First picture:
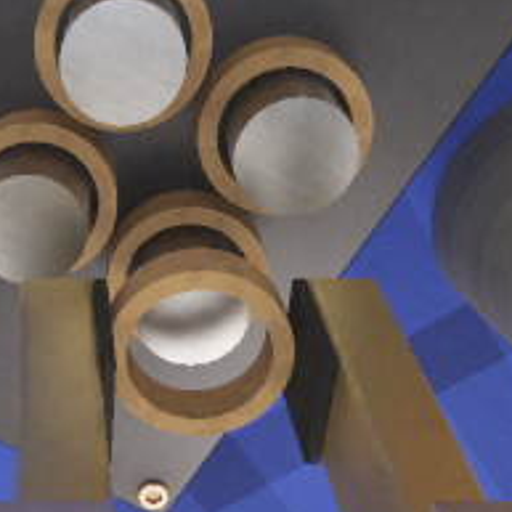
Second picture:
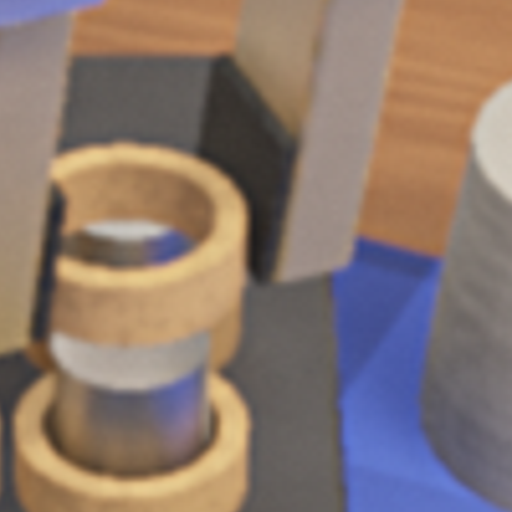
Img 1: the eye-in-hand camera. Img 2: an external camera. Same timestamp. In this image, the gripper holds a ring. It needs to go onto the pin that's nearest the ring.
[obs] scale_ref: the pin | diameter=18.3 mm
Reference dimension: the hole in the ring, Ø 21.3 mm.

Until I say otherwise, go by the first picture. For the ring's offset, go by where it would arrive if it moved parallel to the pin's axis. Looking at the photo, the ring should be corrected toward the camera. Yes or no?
No
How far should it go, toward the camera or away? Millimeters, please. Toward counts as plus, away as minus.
-1.4 mm
